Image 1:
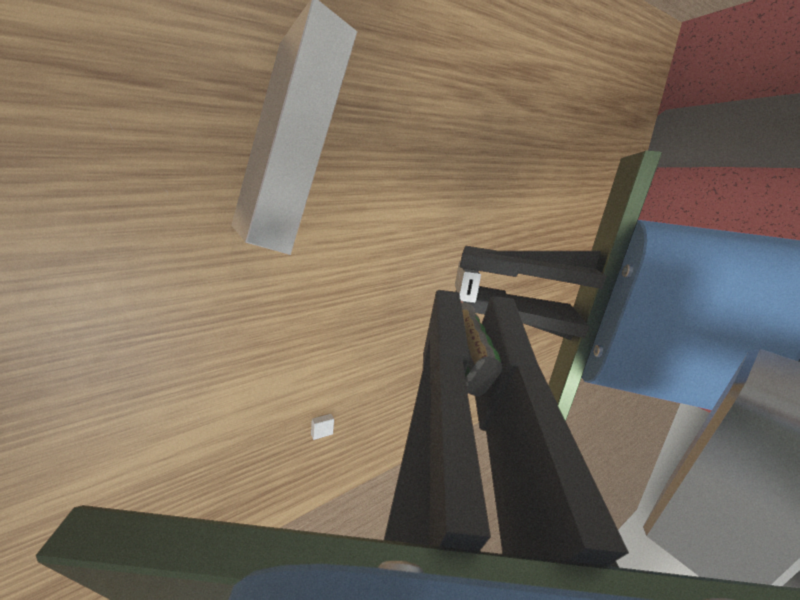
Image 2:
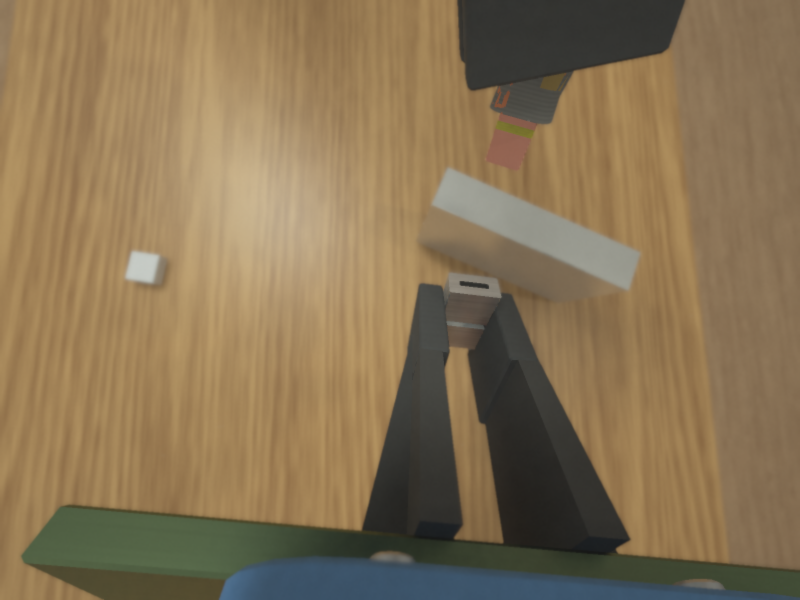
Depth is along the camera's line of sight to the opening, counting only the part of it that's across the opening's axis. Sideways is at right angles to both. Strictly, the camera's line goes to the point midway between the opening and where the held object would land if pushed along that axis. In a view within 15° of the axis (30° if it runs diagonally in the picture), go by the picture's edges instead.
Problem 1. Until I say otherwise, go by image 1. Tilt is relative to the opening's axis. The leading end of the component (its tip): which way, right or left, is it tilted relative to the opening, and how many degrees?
Left, 2°
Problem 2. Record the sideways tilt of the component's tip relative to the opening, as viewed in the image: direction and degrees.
Left, 2°
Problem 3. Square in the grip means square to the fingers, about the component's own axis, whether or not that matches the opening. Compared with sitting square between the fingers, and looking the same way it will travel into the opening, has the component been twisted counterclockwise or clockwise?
clockwise
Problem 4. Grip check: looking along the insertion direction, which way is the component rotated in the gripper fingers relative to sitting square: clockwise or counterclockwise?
Clockwise
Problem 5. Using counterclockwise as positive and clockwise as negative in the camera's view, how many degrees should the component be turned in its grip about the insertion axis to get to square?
+22°
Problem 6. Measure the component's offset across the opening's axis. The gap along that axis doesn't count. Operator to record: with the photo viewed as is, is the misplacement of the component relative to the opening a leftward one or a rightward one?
Leftward
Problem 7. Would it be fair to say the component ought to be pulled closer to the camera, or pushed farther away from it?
pushed
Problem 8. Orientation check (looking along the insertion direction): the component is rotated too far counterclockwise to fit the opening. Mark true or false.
False
